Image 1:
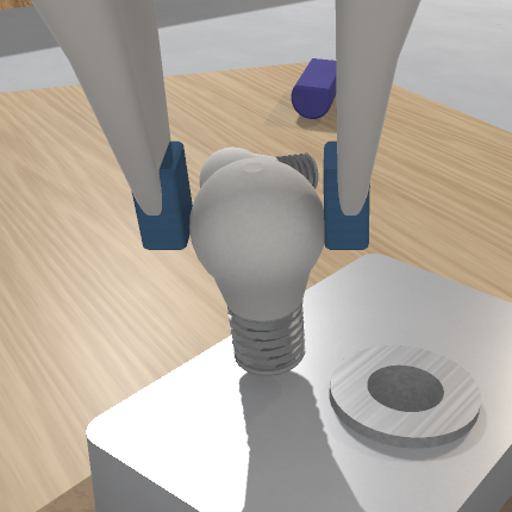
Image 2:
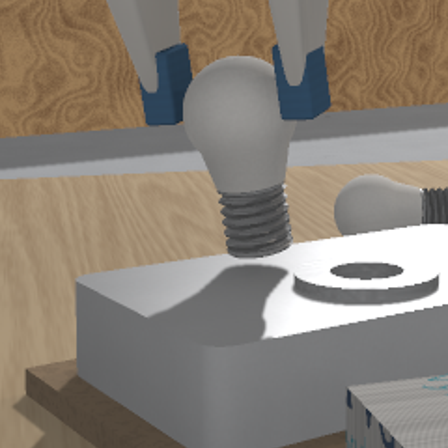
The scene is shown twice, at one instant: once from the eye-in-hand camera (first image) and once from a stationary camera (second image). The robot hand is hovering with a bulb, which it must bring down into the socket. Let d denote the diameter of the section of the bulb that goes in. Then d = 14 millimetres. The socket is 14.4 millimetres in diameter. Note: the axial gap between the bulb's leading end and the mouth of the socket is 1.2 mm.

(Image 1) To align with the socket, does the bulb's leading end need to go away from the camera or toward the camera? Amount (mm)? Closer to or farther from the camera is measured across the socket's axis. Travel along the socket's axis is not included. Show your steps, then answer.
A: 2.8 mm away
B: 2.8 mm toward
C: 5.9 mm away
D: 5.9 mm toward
Image 1: lower end at (269, 352), socket at (405, 387)
Image 2: lower end at (260, 247), socket at (367, 270)
Let g be the gap along the axis, d the offset away from image 1's camera, and s the offset to the right in image 1
s ≈ -26.1 mm
In image 1 it looks 2.6 mm out along the axis: 0.81 g + 0.59 d + 0.07 s = 2.6
In image 2 it looks 4.8 mm out along the axis: 0.97 g + 0.22 d - 0.09 s = 4.8
Solving: g = 1.2 mm, d = 5.9 mm
Answer: D
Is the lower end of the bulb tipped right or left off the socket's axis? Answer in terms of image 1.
right
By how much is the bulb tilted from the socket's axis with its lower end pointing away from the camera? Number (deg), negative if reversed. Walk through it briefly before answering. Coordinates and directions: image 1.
Lower end at (269, 352)
30 mm back along its center line: (258, 220)
If it were straight, that would be at (274, 208)
The difference has a component of 11.4 px toward the camera
At about 2.54 px/mm, that's 11.4 / 2.54 = 4.5 mm
Its tail end leans asin(4.5 / 30) = 9° that way, so its lower end points away from the camera
Answer: 9
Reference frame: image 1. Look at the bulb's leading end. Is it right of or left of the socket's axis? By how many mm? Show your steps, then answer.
Lower end at (269, 352), socket at (405, 387)
Gap along the axis ≈ 1.2 mm
Pushed straight in, it lands at (269, 358)
Its miss has a component of 138.1 px left
Scale that way ≈ 5.28 px/mm
Offset = 138.1 / 5.28 = 26.2 mm
Answer: left, 26.2 mm
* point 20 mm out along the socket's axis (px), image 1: (419, 294)
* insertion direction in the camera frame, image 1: [-0.08, 0.85, 0.52]
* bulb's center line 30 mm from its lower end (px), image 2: (239, 105)
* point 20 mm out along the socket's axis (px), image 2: (367, 168)
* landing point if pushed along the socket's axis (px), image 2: (260, 253)
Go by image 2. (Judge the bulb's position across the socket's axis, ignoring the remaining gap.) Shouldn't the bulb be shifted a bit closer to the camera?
Yes
